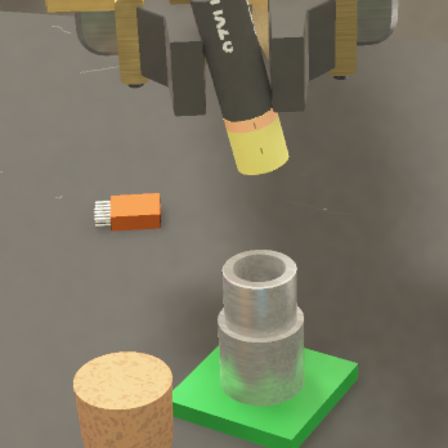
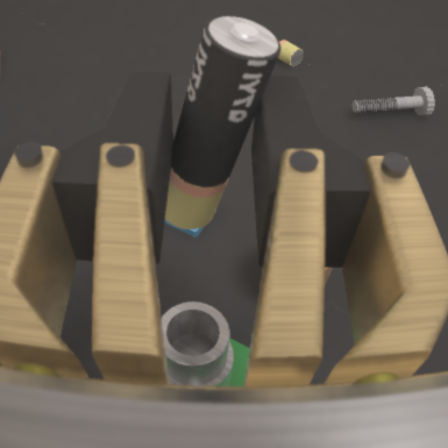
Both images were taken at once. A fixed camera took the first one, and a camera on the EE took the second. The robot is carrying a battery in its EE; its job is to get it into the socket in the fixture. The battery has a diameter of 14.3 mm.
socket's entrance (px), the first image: [259, 268]
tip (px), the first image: [263, 163]
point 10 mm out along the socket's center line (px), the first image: [258, 238]
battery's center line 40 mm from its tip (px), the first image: [225, 25]
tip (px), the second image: [186, 206]
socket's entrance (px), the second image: [193, 332]
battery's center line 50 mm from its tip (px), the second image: [244, 35]
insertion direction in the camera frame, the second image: [-0.04, 0.77, 0.64]
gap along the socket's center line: 41 mm
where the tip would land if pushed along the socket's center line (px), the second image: [189, 293]
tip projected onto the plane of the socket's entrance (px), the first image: [266, 292]

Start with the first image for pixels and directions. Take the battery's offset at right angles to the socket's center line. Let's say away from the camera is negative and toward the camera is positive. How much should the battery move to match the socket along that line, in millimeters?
-14 mm

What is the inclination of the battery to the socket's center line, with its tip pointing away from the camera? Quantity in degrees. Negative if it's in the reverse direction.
-3

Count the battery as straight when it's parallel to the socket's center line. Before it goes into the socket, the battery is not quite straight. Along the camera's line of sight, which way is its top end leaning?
Away from the camera

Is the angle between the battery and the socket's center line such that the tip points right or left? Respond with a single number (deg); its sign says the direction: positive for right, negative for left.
+13

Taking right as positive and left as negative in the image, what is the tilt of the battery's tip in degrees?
13°
